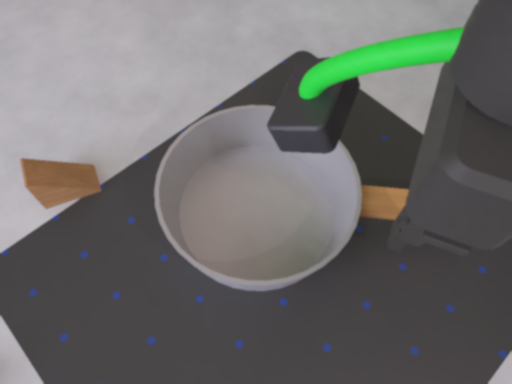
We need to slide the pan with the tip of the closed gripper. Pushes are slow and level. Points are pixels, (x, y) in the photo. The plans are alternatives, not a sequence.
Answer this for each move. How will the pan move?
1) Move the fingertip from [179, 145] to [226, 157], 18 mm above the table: It slides, and turns clockwise by about 5° (seen from above).
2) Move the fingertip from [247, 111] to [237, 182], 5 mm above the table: It slides, and turns counterclockwise by about 20° (seen from above).
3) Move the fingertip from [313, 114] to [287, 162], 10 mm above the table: It slides along with almost no turn.
